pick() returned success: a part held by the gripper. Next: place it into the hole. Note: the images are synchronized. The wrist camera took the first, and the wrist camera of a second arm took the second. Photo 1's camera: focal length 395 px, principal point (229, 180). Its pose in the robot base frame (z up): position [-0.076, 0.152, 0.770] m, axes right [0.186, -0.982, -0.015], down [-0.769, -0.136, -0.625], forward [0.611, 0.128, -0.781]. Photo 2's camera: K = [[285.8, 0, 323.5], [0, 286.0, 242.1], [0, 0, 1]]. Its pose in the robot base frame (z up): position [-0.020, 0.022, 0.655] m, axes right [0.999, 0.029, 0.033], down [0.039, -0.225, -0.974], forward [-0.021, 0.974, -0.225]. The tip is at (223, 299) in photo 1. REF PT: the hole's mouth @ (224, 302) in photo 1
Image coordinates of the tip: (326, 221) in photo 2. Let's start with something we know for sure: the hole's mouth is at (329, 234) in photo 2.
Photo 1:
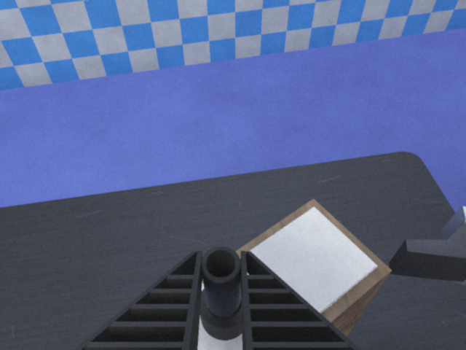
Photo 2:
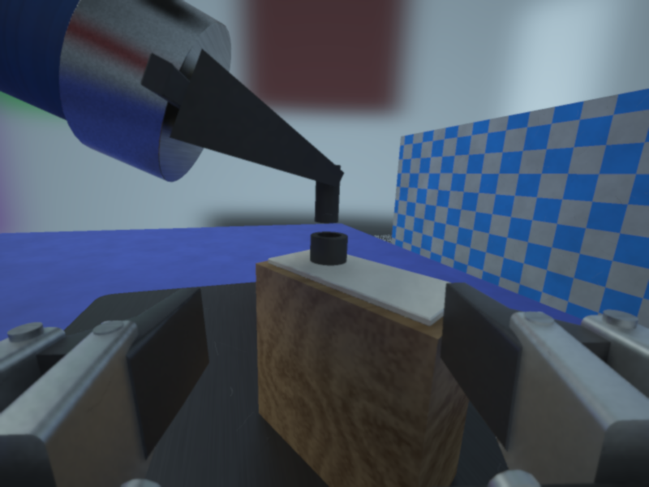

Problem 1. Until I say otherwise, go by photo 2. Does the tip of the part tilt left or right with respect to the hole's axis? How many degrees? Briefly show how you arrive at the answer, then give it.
Tip at (326, 221)
10 mm back along its center line: (327, 201)
If it were straight, that would be at (327, 201)
The difference has a component of 0.0 px right
At about 2.0 px/mm, that's 0.0 / 2.0 = 0.0 mm
Its upper end leans asin(0.0 / 10) = 0° that way
So: 0°
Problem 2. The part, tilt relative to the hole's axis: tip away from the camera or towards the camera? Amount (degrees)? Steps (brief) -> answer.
If it were straight, the part would be seen about 81° from end-on
It's seen about 81° from end-on
Its upper end leans 81 - 81 = 0°
So: 0°
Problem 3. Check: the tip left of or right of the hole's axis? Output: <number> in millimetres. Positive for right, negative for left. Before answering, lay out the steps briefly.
Tip at (326, 221), hole at (329, 234)
Gap along the axis ≈ 6.9 mm
Pushed straight in, it lands at (325, 234)
Its miss has a component of 3.3 px left
Scale that way ≈ 1.94 px/mm
Offset = 3.3 / 1.94 = 1.7 mm
So: -1.7
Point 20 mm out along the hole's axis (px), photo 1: (222, 279)
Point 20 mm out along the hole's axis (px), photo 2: (330, 195)
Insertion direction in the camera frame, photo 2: [-0.03, 0.97, 0.23]
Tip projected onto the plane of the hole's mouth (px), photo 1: (223, 306)
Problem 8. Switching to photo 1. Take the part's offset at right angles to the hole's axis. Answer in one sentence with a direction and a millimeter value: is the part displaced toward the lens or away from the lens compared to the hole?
It is displaced 1.7 mm toward the lens.
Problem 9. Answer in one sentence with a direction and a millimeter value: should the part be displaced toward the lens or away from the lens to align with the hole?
It should be displaced 1.7 mm away from the lens.
